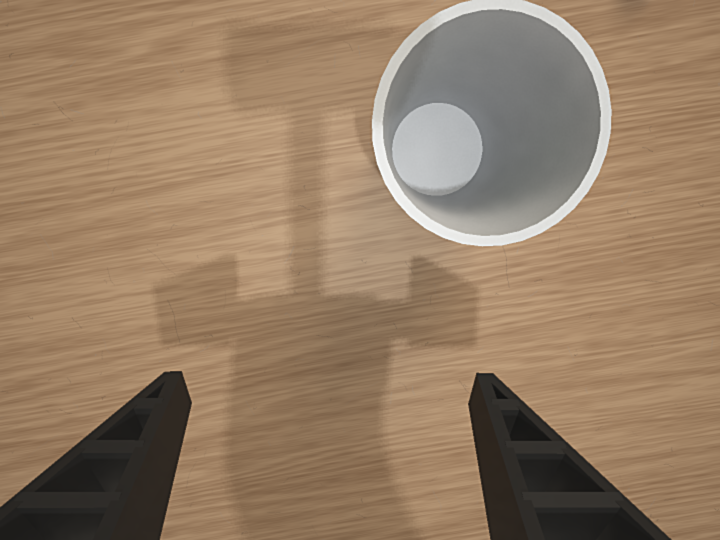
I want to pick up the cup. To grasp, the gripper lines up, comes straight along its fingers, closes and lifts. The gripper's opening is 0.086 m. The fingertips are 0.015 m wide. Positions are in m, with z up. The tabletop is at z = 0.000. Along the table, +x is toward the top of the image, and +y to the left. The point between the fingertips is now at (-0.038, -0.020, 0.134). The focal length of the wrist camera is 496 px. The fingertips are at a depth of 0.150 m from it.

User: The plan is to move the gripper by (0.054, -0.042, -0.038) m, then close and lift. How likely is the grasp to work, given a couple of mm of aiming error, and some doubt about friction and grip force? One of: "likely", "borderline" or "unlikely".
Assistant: borderline

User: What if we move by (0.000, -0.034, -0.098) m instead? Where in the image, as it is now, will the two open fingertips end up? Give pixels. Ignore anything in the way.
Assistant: (319, 308) and (492, 309)

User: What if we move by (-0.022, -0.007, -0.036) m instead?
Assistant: (239, 406) and (465, 407)
